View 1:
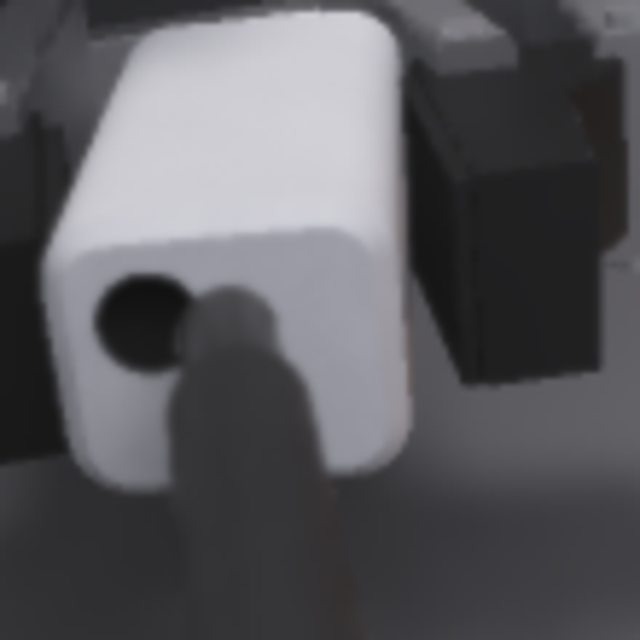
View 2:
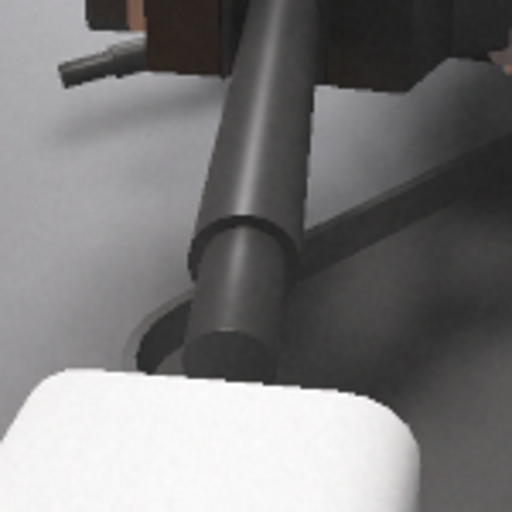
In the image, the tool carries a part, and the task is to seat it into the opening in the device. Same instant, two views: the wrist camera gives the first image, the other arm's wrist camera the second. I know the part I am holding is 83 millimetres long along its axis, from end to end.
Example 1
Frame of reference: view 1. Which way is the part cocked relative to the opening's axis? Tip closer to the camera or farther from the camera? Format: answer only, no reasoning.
Farther
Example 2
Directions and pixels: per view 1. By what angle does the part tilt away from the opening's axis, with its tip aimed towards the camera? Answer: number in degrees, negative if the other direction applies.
-5.3
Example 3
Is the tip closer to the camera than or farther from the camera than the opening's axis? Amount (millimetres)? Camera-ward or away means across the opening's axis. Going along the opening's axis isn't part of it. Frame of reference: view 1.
Closer, 4 mm
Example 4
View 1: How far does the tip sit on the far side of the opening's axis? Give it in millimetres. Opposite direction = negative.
-4
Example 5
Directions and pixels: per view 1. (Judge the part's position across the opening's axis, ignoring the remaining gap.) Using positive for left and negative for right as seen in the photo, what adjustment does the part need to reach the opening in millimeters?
+5 mm
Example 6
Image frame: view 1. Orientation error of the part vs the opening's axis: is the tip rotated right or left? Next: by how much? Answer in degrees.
Left, 6.4°
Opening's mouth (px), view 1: [149, 324]
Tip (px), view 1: [227, 331]
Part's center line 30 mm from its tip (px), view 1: [258, 540]
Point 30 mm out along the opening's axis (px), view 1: [93, 548]
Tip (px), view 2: [228, 368]
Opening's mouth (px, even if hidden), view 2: [302, 475]
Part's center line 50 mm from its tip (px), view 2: [272, 84]
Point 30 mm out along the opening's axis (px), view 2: [364, 254]
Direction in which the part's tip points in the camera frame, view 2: [-0.03, 0.68, -0.73]
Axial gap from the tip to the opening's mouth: 8 mm
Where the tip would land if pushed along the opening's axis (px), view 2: [201, 434]
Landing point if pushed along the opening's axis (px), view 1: [236, 284]
